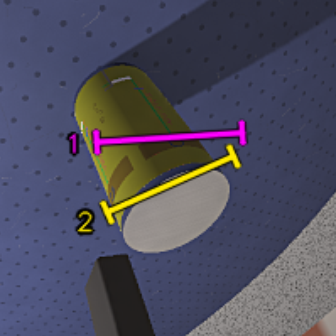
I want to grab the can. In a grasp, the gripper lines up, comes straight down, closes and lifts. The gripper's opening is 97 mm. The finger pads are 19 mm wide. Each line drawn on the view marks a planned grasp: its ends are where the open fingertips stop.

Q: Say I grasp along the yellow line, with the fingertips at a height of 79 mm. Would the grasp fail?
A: Yes
